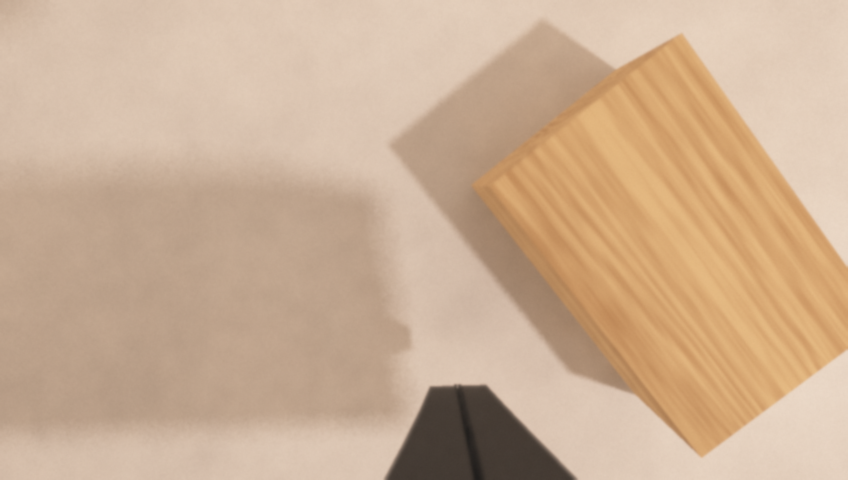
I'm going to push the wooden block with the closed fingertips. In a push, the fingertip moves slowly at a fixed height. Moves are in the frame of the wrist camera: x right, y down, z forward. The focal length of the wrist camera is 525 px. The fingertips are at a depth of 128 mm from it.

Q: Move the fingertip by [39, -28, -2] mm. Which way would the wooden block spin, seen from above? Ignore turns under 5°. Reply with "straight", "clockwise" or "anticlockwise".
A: straight

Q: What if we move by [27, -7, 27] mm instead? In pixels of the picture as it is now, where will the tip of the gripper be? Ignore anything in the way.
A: [544, 344]

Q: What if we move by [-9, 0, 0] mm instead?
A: [422, 393]
